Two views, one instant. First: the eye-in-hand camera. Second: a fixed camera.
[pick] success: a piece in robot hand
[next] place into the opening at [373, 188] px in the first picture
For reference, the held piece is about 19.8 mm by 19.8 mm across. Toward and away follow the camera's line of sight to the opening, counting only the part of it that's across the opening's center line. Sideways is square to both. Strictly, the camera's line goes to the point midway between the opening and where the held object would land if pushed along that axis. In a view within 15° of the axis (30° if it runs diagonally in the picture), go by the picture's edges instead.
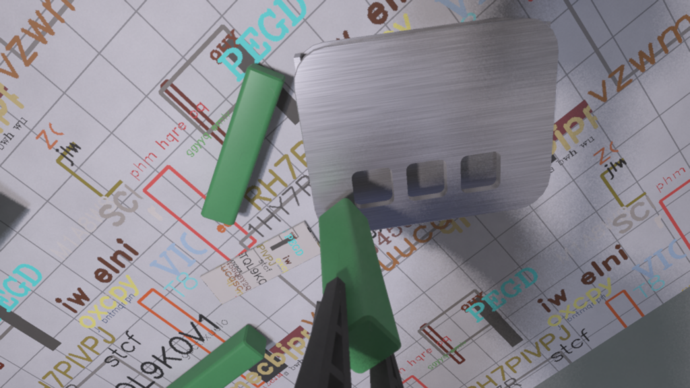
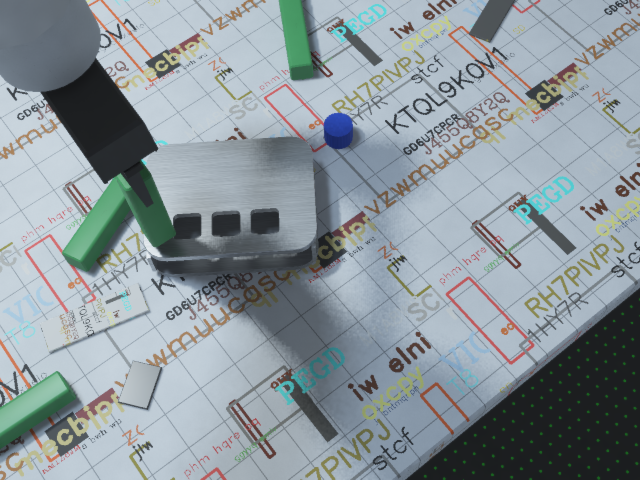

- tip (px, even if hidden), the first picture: (343, 219)
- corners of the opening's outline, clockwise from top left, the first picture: (350, 172), (391, 166), (394, 203), (355, 209)
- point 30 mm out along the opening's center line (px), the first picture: (382, 212)
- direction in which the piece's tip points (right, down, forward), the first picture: [-0.07, -0.42, 0.90]
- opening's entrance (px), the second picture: (187, 226)
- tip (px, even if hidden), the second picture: (159, 232)
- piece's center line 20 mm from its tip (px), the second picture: (153, 220)
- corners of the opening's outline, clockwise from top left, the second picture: (173, 214), (201, 212), (201, 238), (172, 239)
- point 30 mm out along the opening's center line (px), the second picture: (180, 206)
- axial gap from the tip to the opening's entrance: 11.4 mm
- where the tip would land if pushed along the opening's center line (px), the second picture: (162, 239)
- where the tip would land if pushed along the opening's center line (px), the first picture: (341, 210)
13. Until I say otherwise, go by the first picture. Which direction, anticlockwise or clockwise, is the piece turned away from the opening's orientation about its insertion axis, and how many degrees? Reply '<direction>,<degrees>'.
anticlockwise,32
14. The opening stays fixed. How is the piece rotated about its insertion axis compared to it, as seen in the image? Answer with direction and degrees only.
counterclockwise 32 degrees
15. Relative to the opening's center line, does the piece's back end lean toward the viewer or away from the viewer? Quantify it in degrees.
2 degrees away
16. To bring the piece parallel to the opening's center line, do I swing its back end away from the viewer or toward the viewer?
toward
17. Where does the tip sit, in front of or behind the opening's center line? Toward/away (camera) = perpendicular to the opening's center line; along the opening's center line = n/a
behind
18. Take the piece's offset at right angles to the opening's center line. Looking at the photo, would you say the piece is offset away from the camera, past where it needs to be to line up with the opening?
Yes
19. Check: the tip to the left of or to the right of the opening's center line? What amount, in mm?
19.3 mm left
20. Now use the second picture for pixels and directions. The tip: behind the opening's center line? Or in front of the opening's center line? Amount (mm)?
3.1 mm in front
